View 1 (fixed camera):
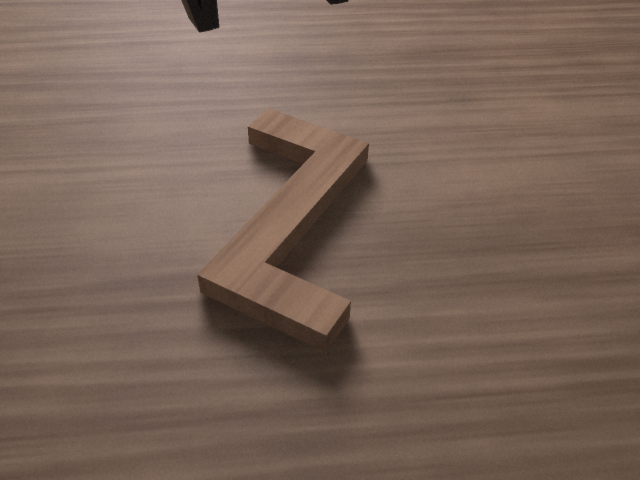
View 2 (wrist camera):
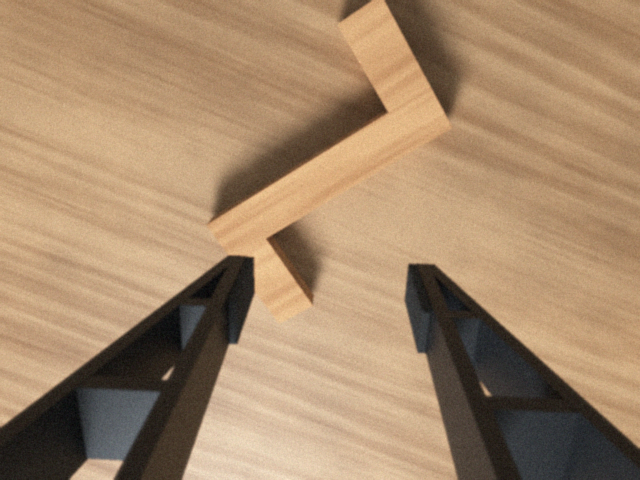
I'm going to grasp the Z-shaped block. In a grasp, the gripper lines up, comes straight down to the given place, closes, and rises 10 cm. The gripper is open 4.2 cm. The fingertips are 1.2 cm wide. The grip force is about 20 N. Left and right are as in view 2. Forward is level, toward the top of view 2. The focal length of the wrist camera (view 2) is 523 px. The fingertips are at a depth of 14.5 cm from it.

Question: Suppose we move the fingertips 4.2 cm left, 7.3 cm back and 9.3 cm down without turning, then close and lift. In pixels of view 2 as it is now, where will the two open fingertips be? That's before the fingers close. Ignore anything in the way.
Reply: (205, 328) and (289, 332)

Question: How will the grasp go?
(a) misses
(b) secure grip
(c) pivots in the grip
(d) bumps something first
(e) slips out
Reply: a
